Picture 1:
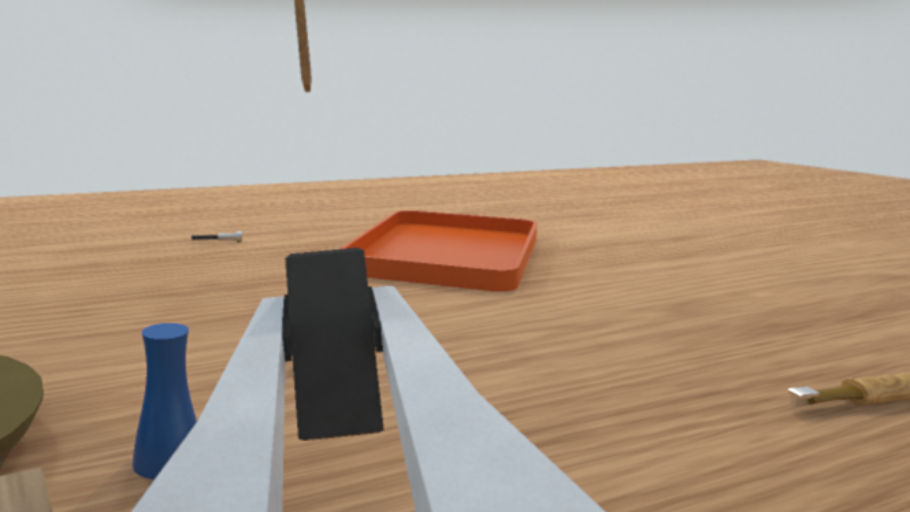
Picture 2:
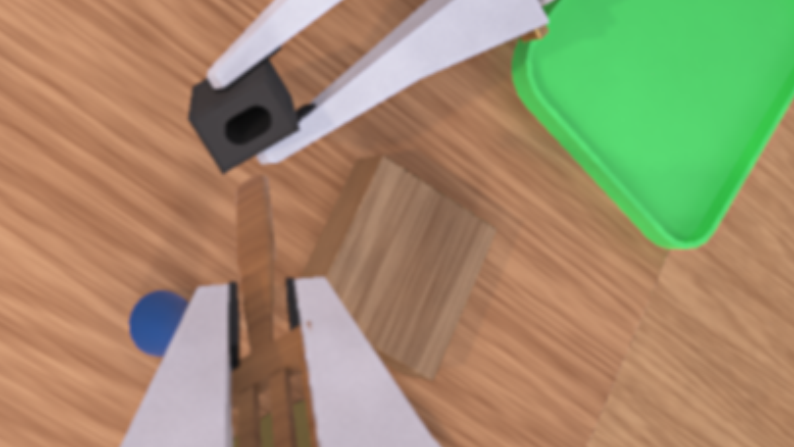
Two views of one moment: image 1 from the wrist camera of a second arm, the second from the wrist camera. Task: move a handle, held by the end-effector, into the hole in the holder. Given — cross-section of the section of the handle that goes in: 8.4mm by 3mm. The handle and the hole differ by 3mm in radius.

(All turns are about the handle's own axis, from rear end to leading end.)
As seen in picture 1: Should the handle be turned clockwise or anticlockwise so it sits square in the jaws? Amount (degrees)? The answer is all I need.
anticlockwise, 27°

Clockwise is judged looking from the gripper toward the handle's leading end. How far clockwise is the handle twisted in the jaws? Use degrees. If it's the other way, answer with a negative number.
-27

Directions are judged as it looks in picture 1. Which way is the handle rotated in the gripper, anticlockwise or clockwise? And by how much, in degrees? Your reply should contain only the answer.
clockwise, 27°

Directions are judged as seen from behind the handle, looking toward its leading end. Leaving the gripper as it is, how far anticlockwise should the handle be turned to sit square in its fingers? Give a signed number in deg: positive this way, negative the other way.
-27
